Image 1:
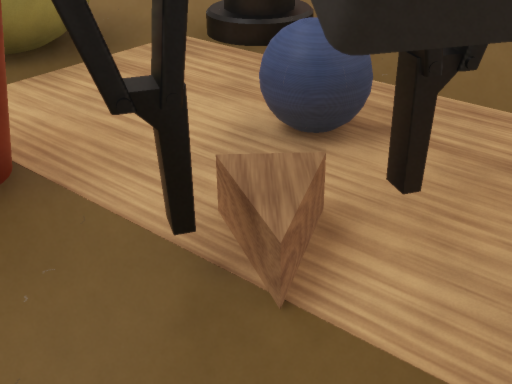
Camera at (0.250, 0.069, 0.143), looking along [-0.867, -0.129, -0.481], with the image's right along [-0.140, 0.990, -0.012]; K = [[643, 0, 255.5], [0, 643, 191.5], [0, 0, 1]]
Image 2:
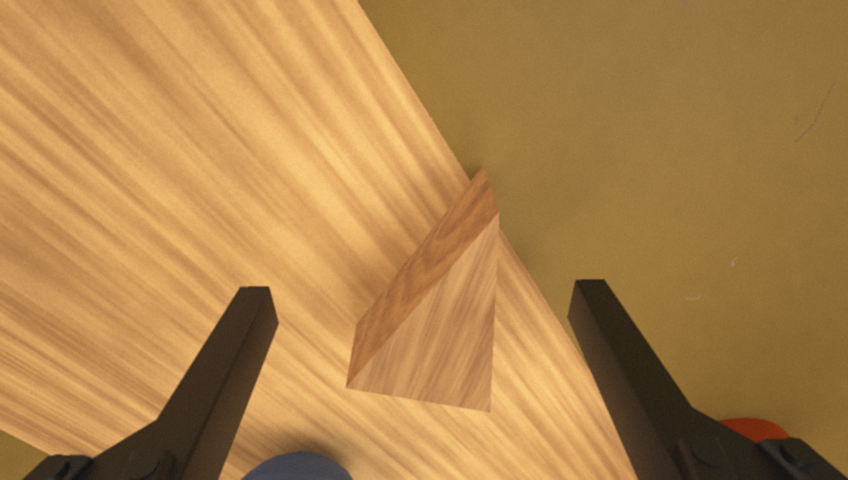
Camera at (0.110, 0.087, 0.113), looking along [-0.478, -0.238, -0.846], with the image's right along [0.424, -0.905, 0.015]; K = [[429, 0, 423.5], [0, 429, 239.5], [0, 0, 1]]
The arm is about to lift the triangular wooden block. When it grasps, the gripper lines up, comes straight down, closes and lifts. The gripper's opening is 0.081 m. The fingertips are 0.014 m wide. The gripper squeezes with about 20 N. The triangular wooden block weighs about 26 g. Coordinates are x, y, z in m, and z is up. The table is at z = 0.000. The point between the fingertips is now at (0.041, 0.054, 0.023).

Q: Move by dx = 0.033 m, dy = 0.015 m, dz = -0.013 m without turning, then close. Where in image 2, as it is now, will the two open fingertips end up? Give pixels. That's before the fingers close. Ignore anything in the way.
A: (265, 164) and (582, 157)

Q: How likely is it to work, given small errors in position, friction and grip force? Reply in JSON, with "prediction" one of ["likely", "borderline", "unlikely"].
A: {"prediction": "borderline"}

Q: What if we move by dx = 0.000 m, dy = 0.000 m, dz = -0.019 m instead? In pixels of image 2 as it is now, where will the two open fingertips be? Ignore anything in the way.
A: (291, 264) and (552, 259)
